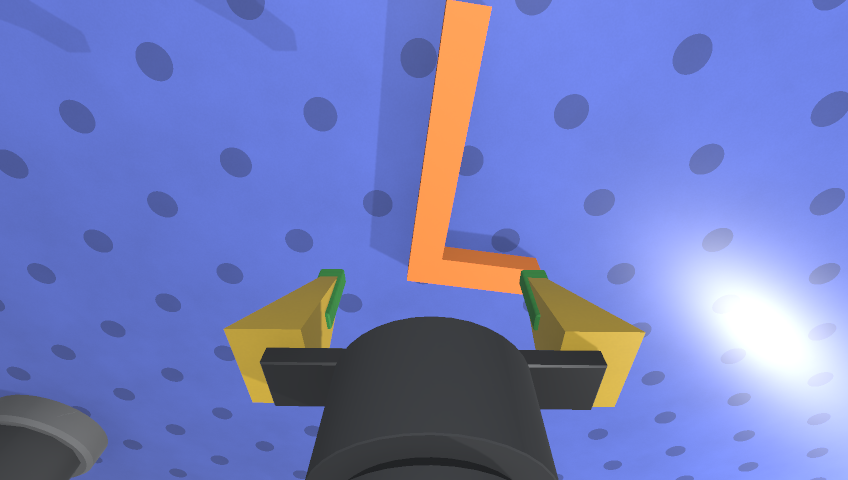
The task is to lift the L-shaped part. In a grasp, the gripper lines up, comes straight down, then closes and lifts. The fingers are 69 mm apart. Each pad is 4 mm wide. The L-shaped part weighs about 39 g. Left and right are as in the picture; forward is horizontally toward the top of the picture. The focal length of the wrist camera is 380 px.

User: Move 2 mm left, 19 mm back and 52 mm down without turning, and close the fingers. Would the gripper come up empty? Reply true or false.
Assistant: false
